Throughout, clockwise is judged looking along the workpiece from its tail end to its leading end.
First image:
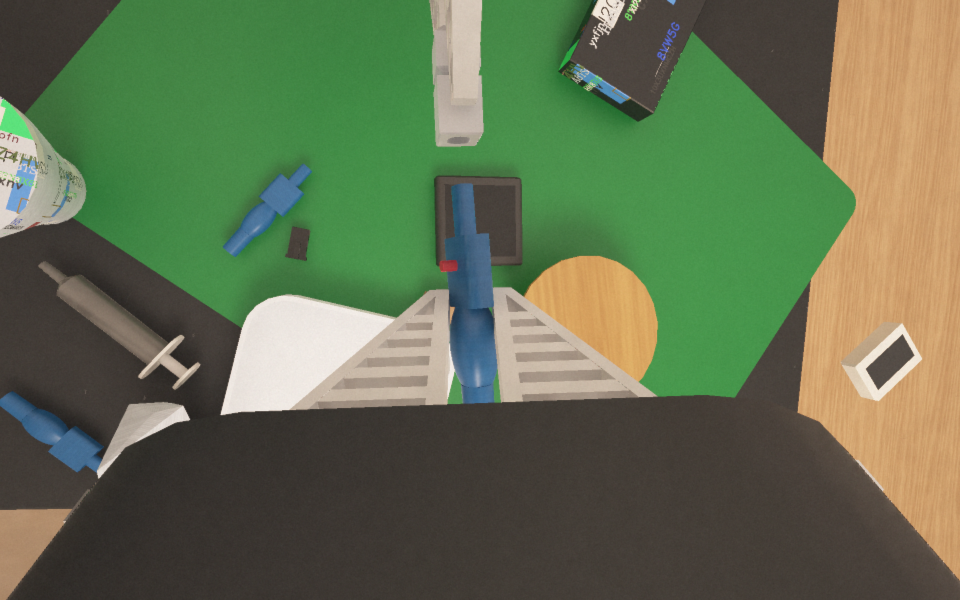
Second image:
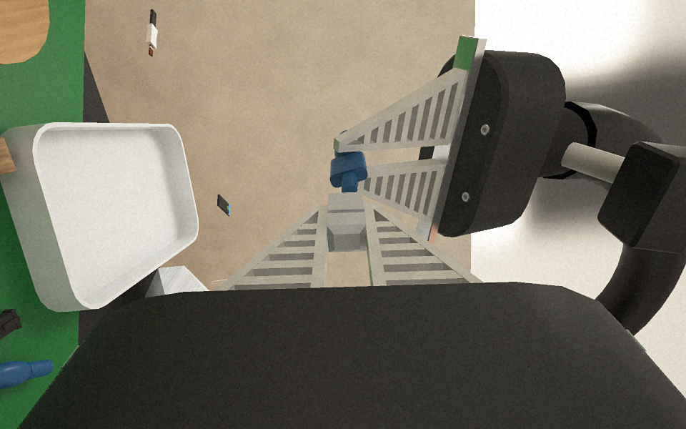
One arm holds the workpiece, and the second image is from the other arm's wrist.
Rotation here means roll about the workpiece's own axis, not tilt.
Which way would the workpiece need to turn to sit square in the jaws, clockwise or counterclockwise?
counterclockwise

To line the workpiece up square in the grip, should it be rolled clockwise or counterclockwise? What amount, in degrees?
counterclockwise, 23°
